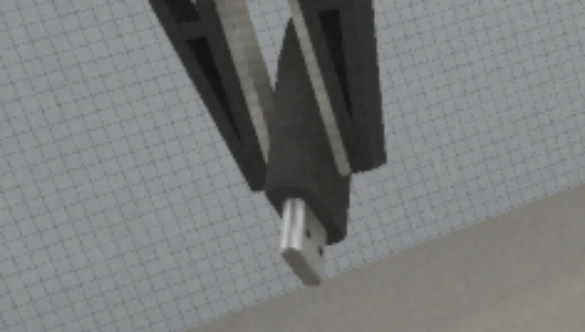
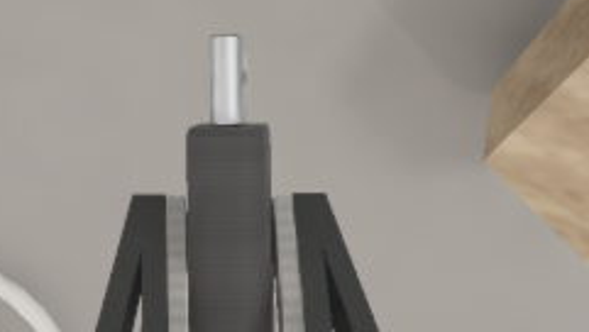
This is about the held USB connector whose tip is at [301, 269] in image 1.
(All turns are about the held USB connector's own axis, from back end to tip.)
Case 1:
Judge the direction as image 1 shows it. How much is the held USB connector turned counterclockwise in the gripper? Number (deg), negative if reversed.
-7

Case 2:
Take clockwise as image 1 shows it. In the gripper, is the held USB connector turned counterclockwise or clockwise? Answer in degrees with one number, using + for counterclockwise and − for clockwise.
-7
